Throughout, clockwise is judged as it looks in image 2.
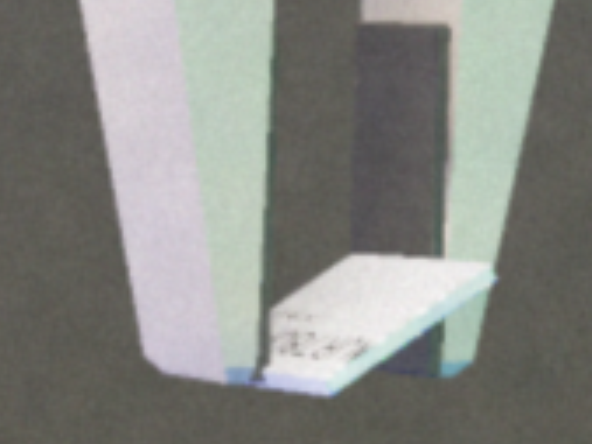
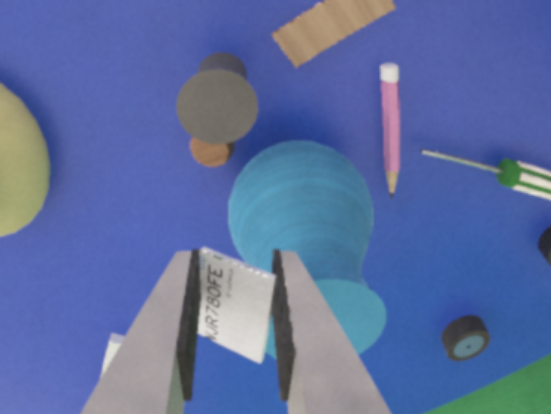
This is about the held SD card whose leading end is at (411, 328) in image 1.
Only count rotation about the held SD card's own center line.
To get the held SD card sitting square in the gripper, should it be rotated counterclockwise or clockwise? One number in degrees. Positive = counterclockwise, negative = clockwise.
31.1
